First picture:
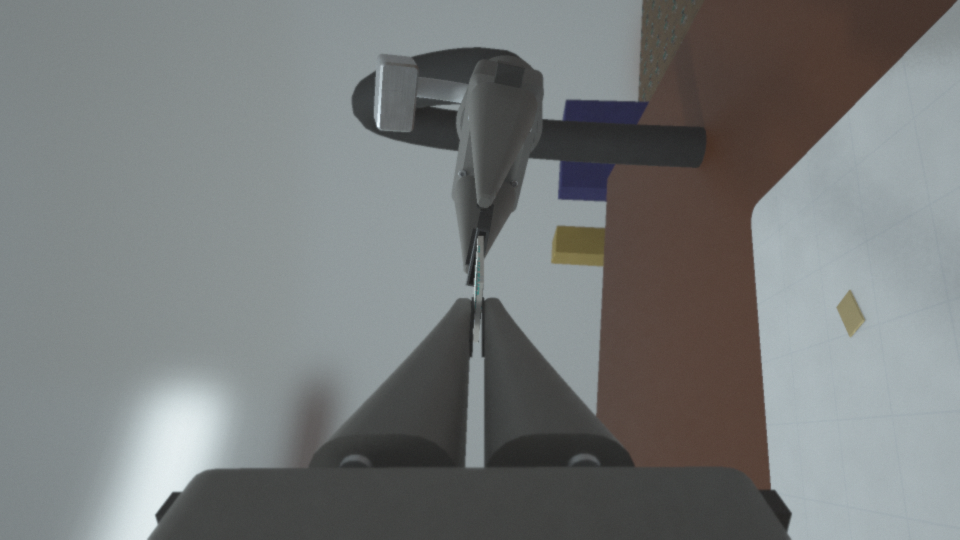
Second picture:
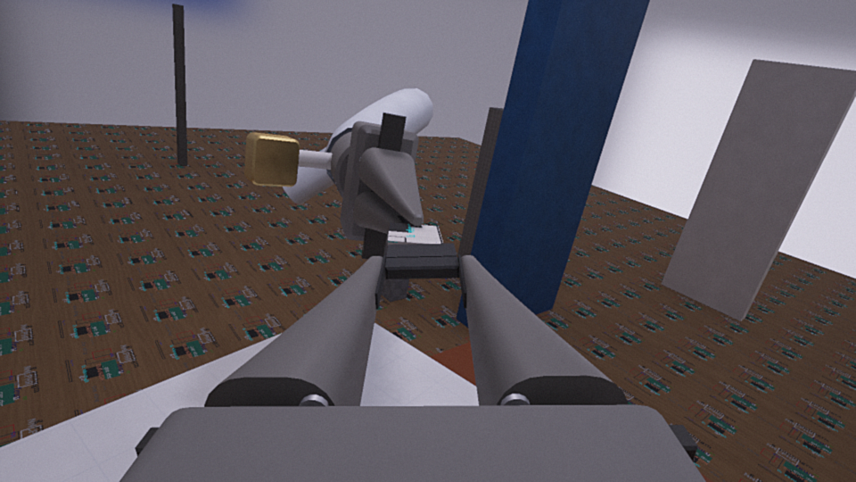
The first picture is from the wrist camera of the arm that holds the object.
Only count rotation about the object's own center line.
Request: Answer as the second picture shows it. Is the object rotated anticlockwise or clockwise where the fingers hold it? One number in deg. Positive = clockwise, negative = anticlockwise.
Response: -5
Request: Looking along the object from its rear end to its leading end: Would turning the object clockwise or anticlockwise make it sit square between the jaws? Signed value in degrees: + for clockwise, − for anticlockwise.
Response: -5
